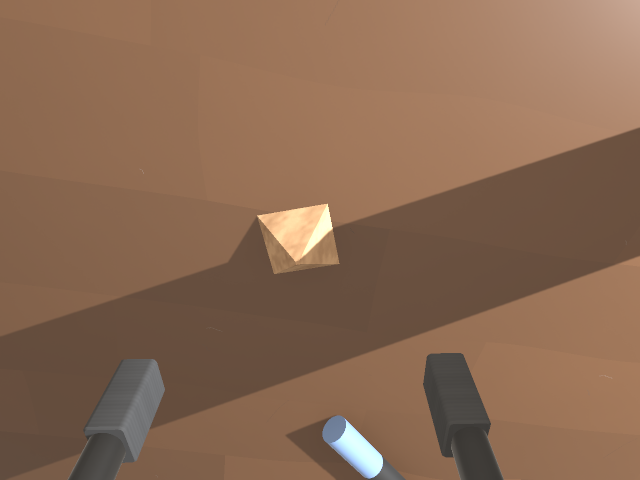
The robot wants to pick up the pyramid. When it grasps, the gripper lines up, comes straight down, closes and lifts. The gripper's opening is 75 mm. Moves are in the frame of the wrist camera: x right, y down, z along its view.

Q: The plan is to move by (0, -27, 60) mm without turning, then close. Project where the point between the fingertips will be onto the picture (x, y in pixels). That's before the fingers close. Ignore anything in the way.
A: (301, 265)

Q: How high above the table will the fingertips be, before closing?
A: 12 mm

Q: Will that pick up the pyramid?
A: No
